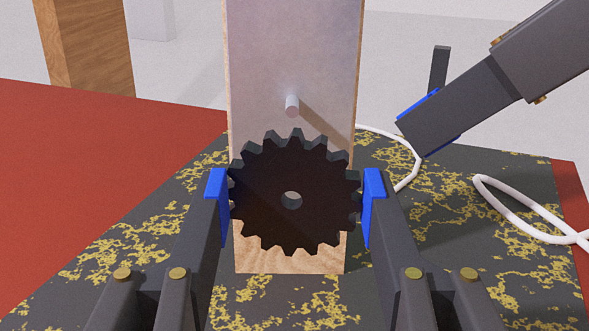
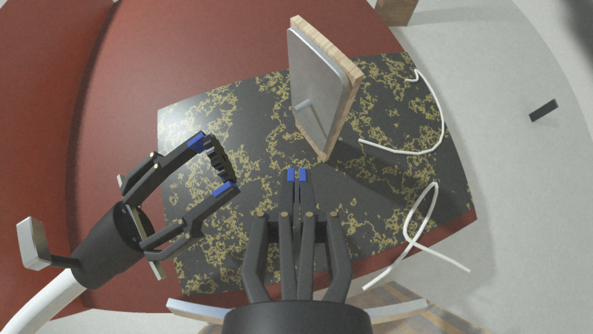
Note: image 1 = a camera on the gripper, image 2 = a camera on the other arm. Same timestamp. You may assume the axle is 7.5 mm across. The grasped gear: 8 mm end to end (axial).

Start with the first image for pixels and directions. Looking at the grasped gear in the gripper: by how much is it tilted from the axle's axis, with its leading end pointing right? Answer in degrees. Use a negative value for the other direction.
+7
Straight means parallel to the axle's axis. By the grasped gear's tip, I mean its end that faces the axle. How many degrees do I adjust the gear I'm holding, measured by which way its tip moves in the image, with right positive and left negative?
-7°
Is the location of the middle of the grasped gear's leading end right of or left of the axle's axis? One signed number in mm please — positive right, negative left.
+1
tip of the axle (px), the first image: [292, 111]
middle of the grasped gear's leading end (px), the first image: [293, 190]
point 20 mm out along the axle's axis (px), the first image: [292, 126]
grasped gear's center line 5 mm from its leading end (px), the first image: [292, 196]
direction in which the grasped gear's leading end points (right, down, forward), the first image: [0.12, -0.46, 0.88]
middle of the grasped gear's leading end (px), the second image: [223, 157]
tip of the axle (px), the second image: [295, 110]
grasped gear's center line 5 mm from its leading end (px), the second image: [219, 160]
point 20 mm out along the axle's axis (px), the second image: [278, 120]
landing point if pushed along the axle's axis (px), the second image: [295, 111]
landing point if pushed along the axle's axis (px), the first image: [294, 111]
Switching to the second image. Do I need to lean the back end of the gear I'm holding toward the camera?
Yes.
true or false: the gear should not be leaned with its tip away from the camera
false
